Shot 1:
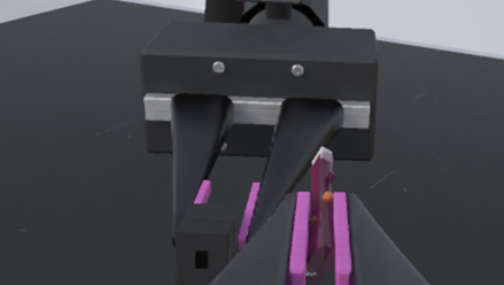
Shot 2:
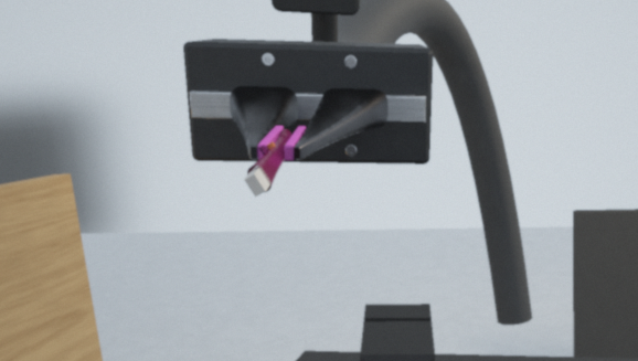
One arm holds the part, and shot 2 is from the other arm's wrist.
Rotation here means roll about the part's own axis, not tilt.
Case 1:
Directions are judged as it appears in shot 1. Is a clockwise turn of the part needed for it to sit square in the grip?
no

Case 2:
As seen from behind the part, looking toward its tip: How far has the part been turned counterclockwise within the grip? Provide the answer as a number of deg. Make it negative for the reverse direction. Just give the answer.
-30

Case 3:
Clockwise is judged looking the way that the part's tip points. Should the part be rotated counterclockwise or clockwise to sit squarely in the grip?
counterclockwise
